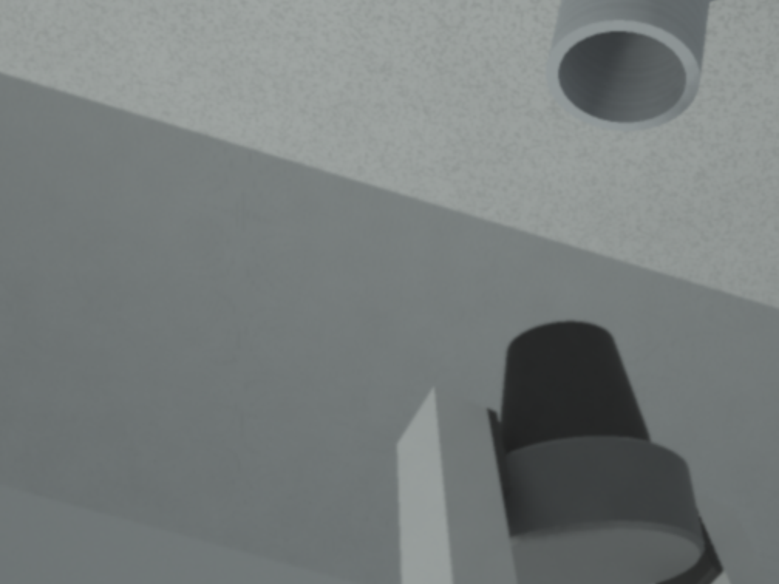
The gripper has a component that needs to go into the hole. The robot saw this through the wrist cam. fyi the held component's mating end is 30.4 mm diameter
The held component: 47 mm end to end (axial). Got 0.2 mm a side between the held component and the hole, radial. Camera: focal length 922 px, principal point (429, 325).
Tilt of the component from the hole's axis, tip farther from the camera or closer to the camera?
farther
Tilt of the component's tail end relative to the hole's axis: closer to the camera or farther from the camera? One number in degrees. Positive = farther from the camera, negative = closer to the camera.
-3
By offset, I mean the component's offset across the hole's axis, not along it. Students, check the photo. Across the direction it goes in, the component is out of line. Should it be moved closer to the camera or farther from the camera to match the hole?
Closer
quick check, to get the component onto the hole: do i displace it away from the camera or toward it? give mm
toward the camera, 5 mm
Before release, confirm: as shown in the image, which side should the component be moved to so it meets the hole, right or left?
Right
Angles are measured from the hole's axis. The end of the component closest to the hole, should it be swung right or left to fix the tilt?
It should be swung right.
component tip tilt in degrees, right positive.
-15
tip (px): (560, 349)
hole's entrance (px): (621, 79)
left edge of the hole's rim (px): (558, 71)
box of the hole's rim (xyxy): [558, 30, 686, 122]
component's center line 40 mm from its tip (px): (583, 531)
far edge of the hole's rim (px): (613, 121)
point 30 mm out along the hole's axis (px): (604, 176)
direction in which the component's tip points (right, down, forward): [-0.04, -0.85, 0.53]
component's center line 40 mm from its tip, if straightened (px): (527, 530)
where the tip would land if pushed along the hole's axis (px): (607, 92)
